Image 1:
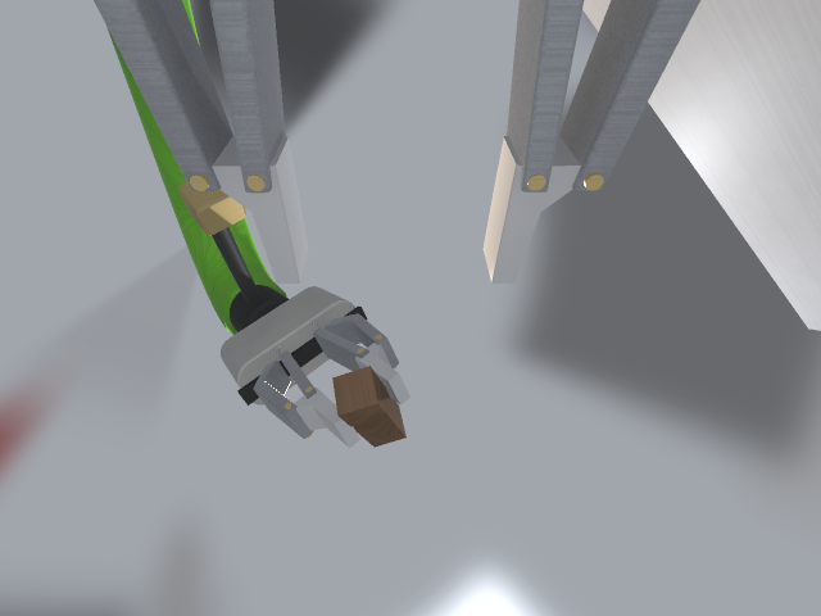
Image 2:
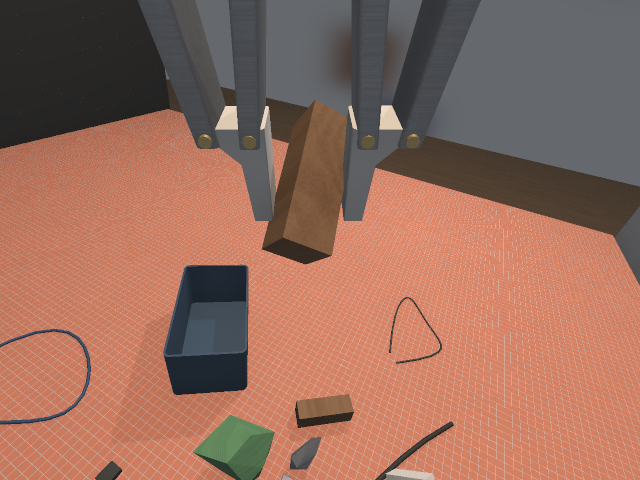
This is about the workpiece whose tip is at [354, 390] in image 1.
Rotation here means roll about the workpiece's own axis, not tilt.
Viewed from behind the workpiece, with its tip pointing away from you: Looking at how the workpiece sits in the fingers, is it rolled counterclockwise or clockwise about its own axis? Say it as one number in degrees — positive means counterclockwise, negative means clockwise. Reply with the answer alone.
29
